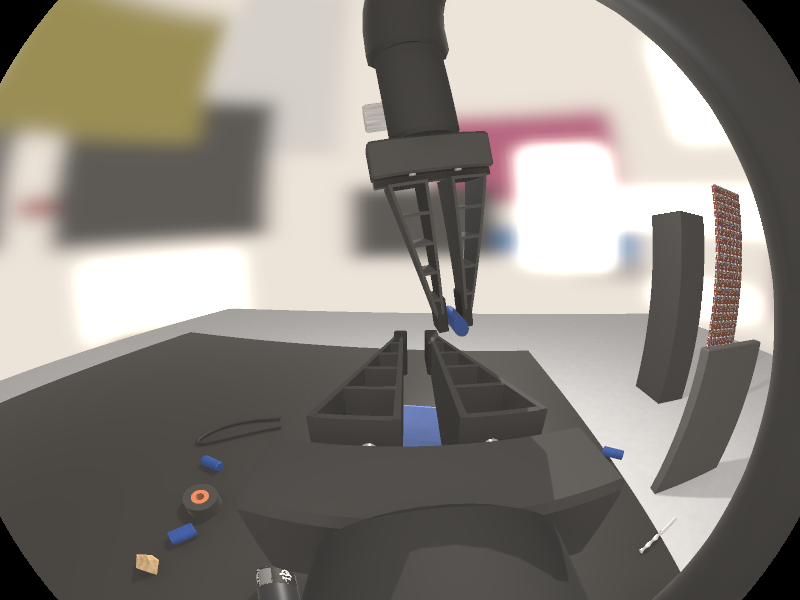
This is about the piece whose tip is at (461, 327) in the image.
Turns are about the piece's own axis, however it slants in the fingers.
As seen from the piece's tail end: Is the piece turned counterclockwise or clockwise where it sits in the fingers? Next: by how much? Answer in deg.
Clockwise, 19°

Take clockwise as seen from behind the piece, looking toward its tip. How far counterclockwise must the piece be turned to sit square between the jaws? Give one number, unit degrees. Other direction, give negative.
19

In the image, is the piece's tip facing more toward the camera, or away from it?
Toward
